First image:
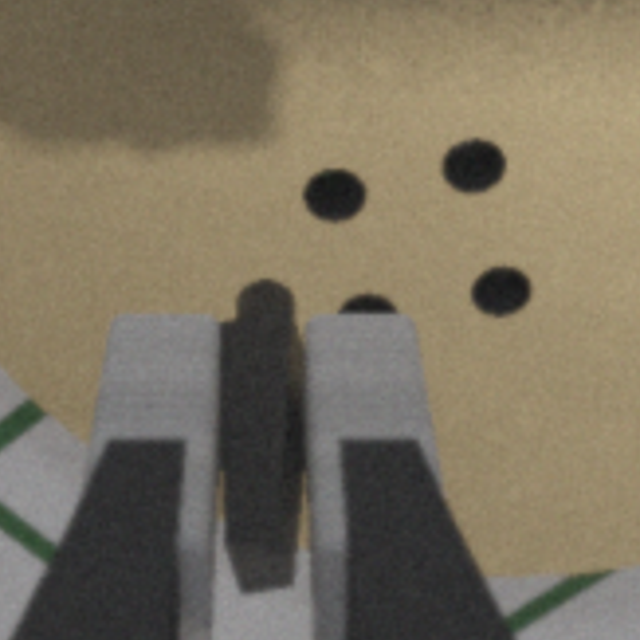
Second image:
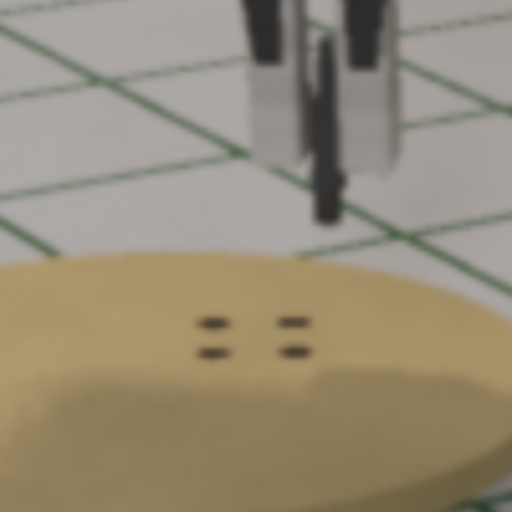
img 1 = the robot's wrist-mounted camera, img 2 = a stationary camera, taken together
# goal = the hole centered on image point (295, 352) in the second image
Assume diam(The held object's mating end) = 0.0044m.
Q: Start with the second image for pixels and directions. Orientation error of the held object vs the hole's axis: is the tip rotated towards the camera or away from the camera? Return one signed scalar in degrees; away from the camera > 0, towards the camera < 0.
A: 0
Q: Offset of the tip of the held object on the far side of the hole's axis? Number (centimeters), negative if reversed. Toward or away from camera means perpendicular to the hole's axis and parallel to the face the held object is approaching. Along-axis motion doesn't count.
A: -0.54
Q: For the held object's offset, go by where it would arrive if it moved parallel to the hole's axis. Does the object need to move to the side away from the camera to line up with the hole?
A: Yes
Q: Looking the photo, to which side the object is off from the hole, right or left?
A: Right
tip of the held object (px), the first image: (265, 302)
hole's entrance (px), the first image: (335, 195)
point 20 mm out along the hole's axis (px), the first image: (344, 336)
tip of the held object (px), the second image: (327, 222)
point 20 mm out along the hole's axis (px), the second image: (294, 221)
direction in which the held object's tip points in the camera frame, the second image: [-0.01, 0.96, 0.29]
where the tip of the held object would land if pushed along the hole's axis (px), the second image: (328, 364)
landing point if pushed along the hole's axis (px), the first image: (265, 152)
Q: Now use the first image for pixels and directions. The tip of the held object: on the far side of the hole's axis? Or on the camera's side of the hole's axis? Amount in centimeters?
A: camera's side, 0.45 cm
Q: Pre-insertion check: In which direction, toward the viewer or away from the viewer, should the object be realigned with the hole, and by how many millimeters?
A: Away from the viewer, 4.5 mm
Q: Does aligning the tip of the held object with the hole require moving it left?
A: no
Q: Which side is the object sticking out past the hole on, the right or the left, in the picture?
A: left
